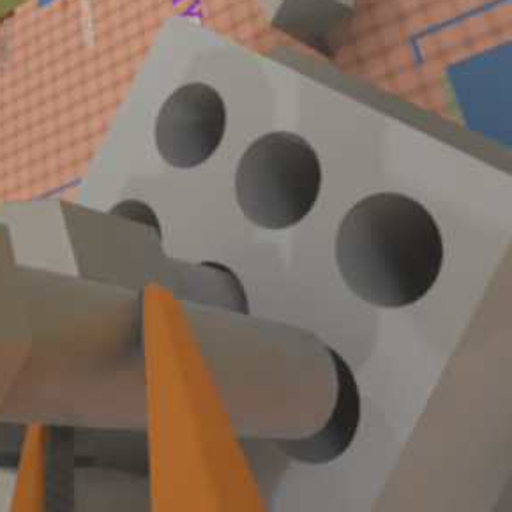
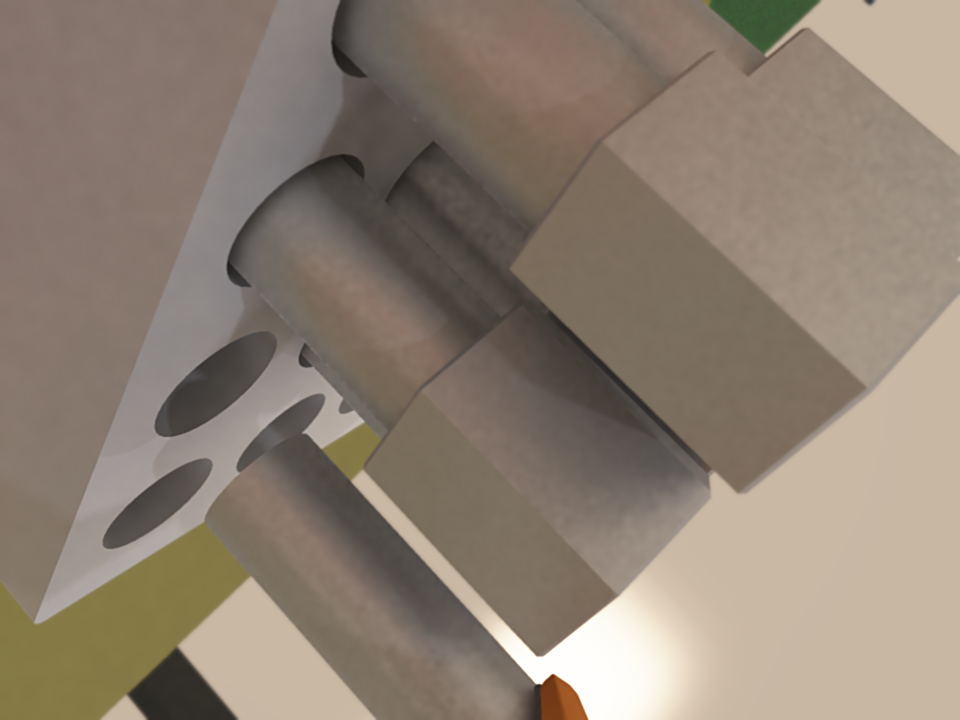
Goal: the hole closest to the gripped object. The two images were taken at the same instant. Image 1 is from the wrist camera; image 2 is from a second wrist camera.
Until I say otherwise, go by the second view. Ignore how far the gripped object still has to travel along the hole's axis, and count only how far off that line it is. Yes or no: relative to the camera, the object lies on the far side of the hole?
Yes

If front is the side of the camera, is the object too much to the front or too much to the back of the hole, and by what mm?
Too much to the back, 2.4 mm.

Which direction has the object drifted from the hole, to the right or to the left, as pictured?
It has drifted to the left.

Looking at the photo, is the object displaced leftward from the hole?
Yes

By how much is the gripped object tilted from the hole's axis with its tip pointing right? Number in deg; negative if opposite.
0
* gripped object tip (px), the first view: (289, 380)
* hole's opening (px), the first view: (307, 400)
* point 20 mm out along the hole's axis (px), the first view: (248, 393)
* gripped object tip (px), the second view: (258, 479)
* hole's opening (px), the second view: (218, 384)
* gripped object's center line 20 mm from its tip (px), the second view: (352, 584)
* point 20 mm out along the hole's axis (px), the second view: (310, 486)
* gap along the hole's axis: 13.8 mm
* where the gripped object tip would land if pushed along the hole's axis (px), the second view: (196, 410)
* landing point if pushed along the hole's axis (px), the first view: (328, 385)

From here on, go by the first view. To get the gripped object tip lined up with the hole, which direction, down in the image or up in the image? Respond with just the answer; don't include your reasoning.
down

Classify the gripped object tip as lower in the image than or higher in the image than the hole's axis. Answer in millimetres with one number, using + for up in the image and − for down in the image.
2.9
